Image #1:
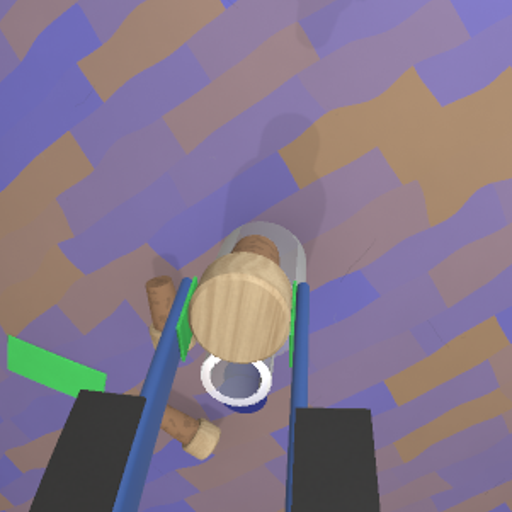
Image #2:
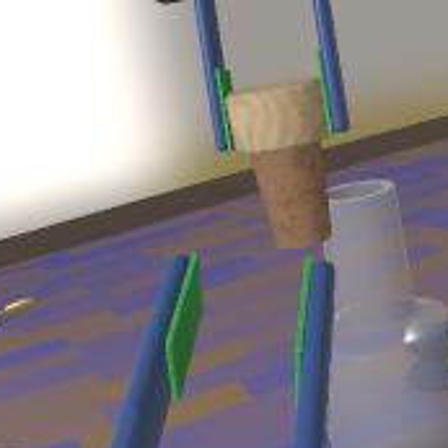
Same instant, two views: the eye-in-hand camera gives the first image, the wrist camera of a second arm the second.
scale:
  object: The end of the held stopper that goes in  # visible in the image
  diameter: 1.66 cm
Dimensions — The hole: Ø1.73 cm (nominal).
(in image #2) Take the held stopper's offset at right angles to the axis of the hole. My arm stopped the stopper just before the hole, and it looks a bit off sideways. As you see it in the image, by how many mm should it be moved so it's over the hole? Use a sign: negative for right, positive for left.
-15 mm

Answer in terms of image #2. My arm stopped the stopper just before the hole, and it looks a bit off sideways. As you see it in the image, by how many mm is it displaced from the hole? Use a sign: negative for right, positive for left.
+15 mm

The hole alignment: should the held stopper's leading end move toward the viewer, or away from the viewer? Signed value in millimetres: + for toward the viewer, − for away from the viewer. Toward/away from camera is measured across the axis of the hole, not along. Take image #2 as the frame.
-42

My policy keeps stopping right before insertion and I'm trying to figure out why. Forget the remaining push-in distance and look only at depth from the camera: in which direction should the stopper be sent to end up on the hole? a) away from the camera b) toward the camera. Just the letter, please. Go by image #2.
a
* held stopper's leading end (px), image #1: (255, 256)
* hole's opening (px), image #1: (235, 378)
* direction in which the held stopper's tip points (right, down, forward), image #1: [0.00, -0.36, 0.93]
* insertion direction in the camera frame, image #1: [0.00, -0.36, 0.93]
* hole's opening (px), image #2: (354, 191)
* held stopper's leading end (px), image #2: (304, 239)
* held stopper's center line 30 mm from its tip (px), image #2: (279, 118)
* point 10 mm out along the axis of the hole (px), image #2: (347, 157)
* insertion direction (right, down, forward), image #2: [0.18, 0.96, 0.23]
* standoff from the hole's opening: 0 mm
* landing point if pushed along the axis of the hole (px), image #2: (304, 240)
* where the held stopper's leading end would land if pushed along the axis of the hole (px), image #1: (255, 256)
